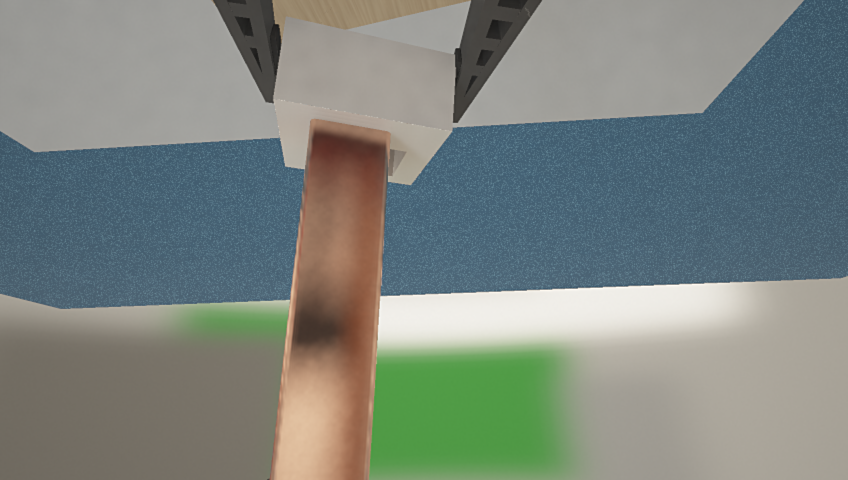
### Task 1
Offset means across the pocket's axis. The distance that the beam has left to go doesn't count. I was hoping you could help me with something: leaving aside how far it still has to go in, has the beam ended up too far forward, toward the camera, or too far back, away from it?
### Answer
forward
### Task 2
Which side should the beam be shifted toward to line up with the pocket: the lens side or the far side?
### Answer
the far side
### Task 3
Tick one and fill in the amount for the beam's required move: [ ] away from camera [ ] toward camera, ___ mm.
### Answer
Away from camera, 12 mm
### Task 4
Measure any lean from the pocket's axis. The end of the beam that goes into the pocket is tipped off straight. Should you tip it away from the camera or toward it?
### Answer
toward
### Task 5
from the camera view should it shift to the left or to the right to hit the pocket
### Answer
to the right
